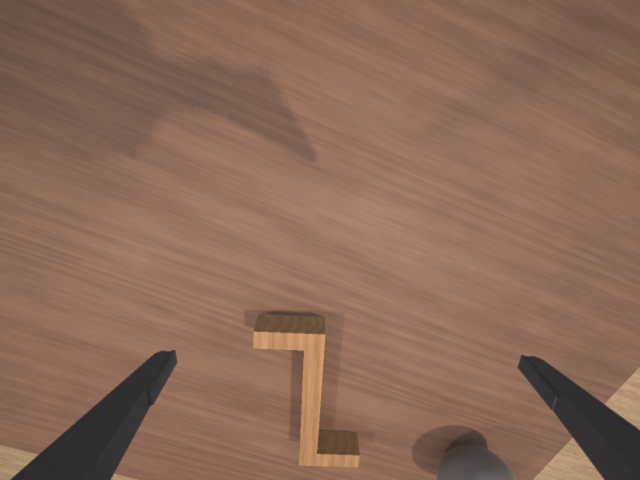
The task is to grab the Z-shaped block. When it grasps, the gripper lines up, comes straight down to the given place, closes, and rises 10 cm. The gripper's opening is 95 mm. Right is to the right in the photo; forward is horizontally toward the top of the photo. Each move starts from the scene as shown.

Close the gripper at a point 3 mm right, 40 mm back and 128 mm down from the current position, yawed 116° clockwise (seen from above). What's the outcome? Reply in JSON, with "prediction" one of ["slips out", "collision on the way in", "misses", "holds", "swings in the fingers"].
{"prediction": "collision on the way in"}

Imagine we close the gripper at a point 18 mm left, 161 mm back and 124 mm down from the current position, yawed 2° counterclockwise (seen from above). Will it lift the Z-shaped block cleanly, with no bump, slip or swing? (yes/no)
yes

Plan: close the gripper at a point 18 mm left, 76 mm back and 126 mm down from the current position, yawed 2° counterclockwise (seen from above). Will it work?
No

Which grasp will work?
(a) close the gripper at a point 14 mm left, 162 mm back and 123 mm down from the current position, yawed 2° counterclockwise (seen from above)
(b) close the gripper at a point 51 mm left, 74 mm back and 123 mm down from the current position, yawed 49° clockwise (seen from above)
(a)

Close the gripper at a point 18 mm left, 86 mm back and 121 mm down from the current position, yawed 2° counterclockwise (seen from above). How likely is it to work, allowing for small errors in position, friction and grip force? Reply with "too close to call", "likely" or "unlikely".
likely
